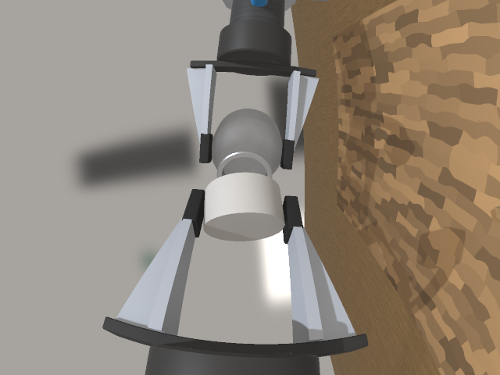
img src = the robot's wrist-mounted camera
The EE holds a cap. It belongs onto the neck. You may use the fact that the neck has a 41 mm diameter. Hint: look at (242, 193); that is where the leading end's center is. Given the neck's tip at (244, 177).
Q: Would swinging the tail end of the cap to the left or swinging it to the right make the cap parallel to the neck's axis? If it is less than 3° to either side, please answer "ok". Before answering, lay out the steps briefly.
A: Leading end at (242, 193)
20 mm back along its center line: (244, 223)
If it were straight, that would be at (240, 215)
The difference has a component of 4.2 px to the right
At about 1.76 px/mm, that's 4.2 / 1.76 = 2.4 mm
Its tail end leans asin(2.4 / 20) = 7° that way, so its leading end points to the left
So: left

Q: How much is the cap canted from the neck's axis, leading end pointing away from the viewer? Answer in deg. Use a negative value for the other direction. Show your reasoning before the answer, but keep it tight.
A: Leading end at (242, 193)
20 mm back along its center line: (244, 223)
If it were straight, that would be at (240, 215)
The difference has a component of 9.4 px away from the viewer
At about 1.25 px/mm, that's 9.4 / 1.25 = 7.5 mm
Its tail end leans asin(7.5 / 20) = 22° that way, so its leading end points toward the viewer
So: -22

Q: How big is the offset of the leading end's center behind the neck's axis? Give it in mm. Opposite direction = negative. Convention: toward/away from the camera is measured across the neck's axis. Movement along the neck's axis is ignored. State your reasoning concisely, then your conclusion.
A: Leading end at (242, 193), neck at (244, 177)
Gap along the axis ≈ 24.4 mm
Pushed straight on, it lands at (244, 173)
Its miss has a component of 3.9 px toward the viewer
Scale that way ≈ 1.16 px/mm
Offset = 3.9 / 1.16 = 3.4 mm
So: -3.4

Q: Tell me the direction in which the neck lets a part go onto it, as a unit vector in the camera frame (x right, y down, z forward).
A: [0.03, -0.58, 0.81]

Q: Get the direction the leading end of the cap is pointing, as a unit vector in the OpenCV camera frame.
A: [-0.06, -0.85, 0.52]

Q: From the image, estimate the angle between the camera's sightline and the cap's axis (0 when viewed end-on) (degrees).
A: 60

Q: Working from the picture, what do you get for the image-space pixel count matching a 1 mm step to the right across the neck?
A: 1.4

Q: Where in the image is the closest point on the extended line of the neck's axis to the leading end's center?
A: (242, 198)

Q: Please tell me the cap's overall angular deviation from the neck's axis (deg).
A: 23
